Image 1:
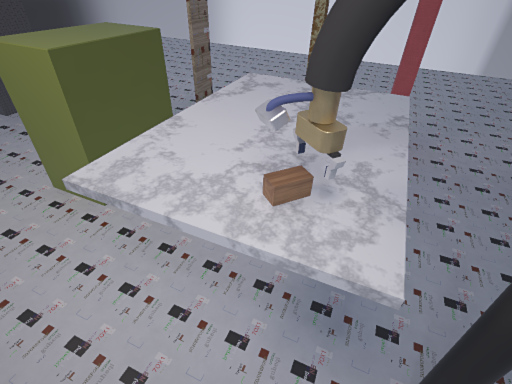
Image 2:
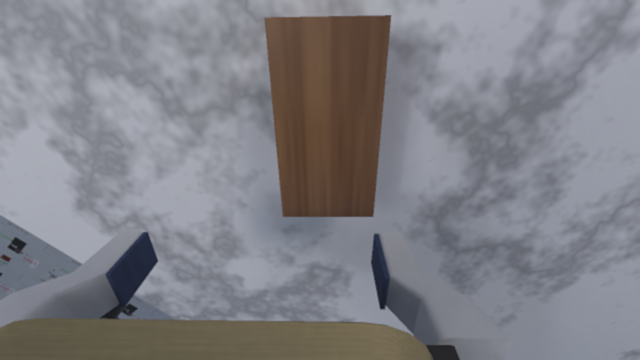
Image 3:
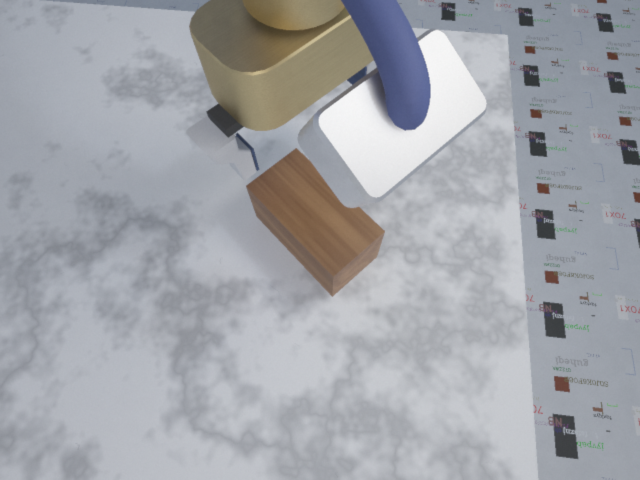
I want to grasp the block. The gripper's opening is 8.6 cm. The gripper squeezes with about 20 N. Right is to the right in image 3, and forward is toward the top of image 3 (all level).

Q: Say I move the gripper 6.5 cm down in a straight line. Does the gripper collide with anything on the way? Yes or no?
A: Yes
